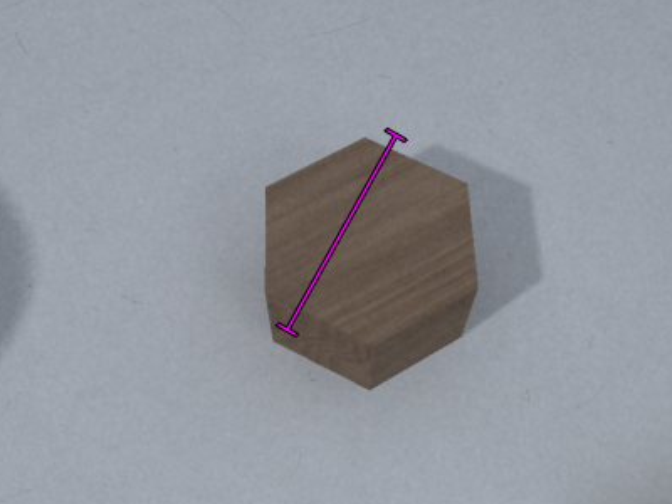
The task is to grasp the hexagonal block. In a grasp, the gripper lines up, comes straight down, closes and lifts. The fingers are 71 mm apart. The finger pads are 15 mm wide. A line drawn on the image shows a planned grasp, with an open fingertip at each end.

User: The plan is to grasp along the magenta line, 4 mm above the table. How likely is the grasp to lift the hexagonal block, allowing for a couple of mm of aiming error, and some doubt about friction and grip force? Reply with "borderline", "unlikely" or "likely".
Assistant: unlikely
